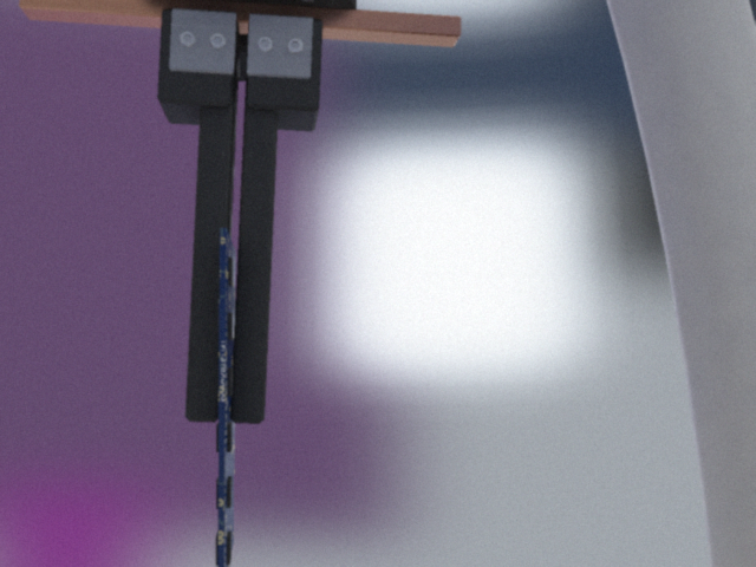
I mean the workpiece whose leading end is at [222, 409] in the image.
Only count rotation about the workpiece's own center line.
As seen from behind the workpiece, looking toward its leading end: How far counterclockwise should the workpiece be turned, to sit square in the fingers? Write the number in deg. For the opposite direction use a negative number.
2
